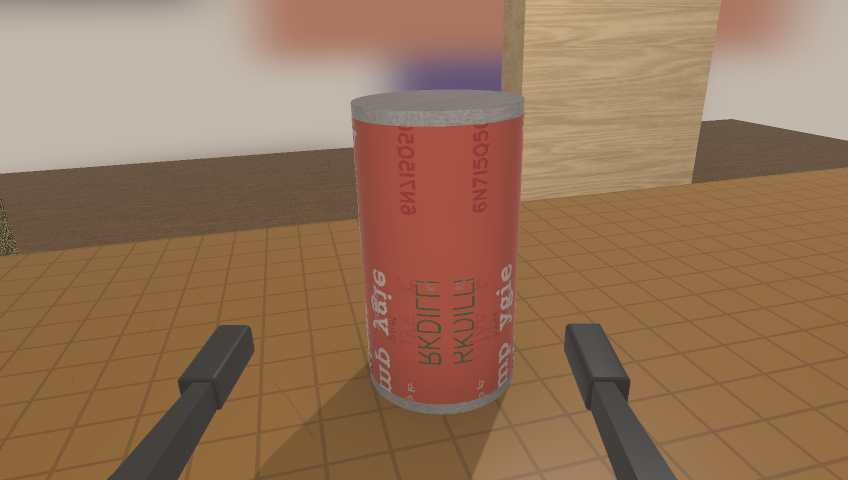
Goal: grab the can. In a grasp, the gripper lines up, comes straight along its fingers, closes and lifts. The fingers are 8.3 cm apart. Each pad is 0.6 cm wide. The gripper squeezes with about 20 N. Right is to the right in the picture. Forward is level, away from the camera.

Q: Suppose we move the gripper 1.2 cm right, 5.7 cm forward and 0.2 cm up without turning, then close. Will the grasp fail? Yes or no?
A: Yes

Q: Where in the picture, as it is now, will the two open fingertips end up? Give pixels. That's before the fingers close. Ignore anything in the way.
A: (331, 250) and (559, 248)
